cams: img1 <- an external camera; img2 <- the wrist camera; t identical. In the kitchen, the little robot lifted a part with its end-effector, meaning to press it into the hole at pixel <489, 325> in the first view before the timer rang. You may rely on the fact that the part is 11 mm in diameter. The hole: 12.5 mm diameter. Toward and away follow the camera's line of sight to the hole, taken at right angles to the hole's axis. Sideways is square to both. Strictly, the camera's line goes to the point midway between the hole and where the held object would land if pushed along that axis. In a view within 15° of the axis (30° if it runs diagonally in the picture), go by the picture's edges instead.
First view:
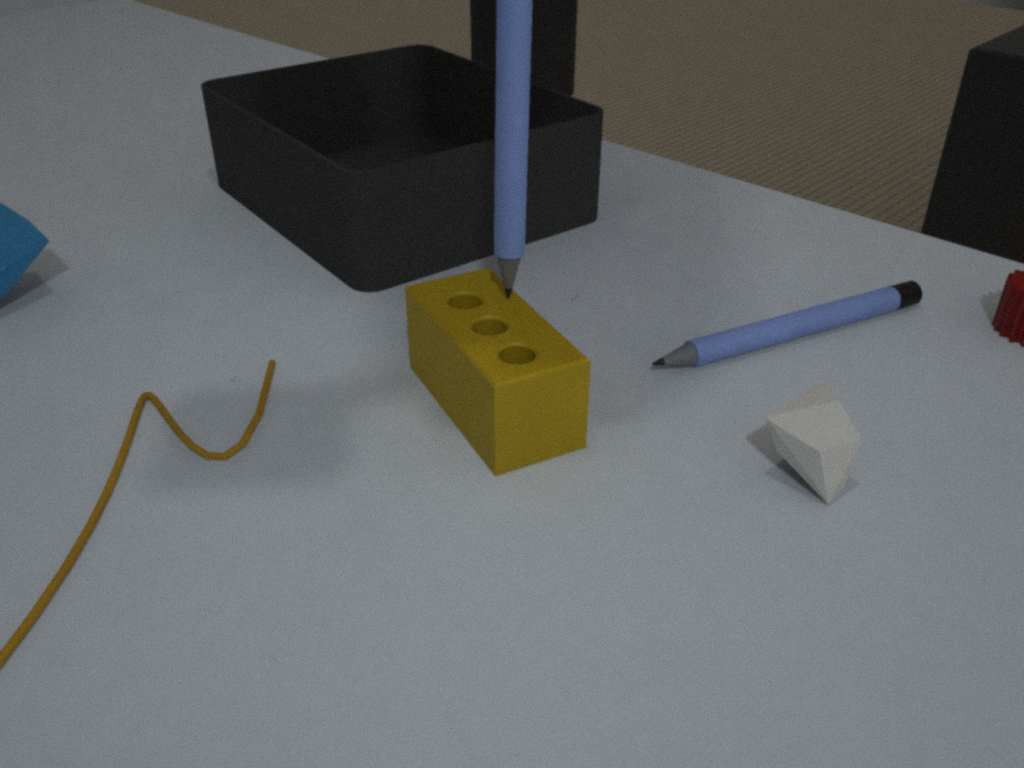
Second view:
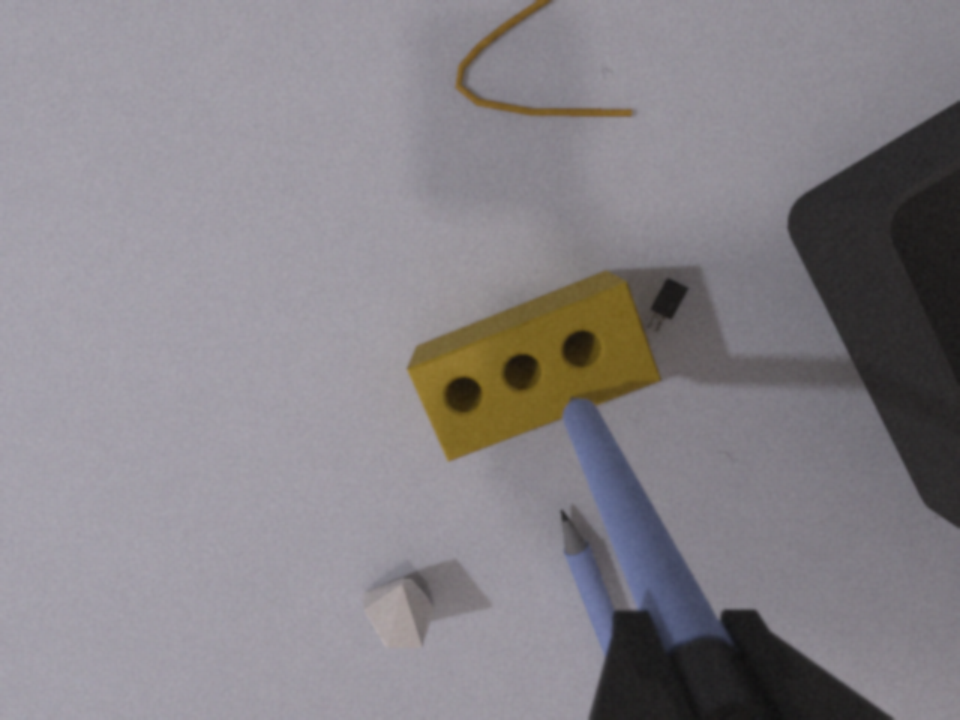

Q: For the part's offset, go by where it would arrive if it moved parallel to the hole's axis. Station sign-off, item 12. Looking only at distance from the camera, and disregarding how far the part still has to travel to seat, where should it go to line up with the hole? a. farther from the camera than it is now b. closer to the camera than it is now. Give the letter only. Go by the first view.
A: b
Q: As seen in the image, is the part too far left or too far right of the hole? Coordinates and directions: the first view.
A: Too far right
